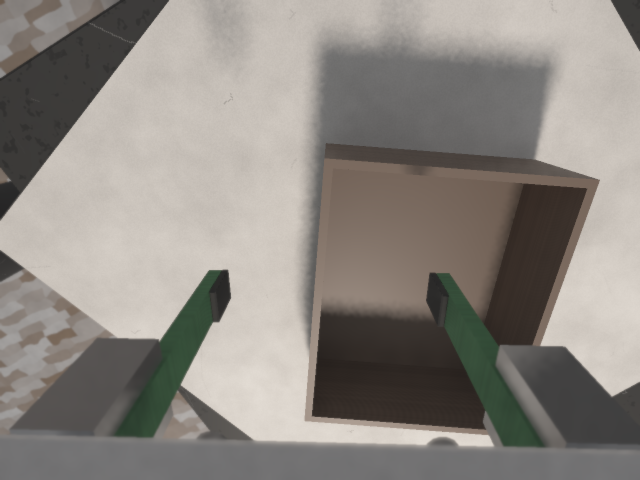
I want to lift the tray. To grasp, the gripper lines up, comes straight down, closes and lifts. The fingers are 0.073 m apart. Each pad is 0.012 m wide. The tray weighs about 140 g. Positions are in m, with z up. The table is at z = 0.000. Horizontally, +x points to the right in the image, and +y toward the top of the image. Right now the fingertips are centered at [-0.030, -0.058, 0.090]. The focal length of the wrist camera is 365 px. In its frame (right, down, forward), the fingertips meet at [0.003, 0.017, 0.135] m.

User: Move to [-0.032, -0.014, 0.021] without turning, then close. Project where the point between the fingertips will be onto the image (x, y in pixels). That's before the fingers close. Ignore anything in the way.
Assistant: [325, 141]

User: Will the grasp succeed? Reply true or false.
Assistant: false
